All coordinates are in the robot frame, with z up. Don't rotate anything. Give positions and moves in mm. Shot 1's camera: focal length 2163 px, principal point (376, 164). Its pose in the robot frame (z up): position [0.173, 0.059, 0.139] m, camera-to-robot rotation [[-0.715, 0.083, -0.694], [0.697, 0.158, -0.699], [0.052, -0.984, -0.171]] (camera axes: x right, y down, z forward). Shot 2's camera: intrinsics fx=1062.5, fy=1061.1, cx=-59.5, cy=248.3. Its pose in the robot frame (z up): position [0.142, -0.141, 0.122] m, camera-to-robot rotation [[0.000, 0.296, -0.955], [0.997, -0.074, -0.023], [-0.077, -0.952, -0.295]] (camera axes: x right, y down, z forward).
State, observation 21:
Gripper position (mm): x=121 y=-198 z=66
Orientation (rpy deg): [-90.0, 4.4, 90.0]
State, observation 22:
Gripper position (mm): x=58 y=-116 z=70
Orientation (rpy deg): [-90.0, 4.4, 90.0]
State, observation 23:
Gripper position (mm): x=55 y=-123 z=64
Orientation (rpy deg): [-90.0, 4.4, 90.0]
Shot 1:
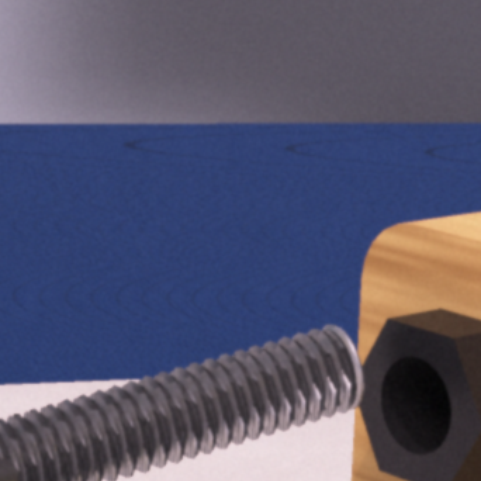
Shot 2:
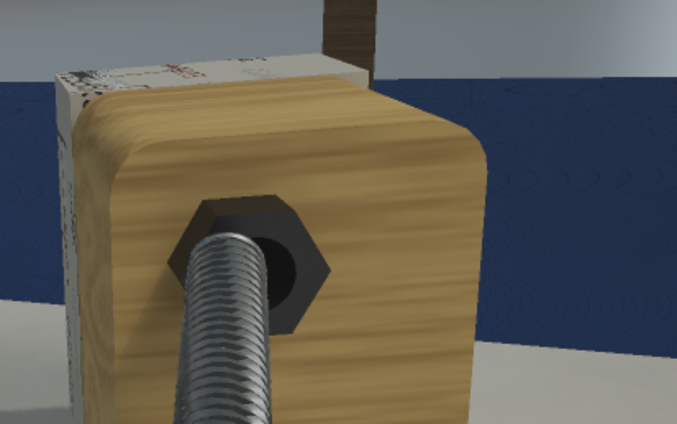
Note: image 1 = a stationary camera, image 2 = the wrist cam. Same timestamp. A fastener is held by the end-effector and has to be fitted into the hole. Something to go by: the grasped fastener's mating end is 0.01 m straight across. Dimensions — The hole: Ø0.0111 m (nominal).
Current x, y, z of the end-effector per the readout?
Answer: x=55 y=-123 z=64

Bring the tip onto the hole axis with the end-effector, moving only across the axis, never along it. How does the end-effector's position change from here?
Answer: x=0 y=5 z=-4
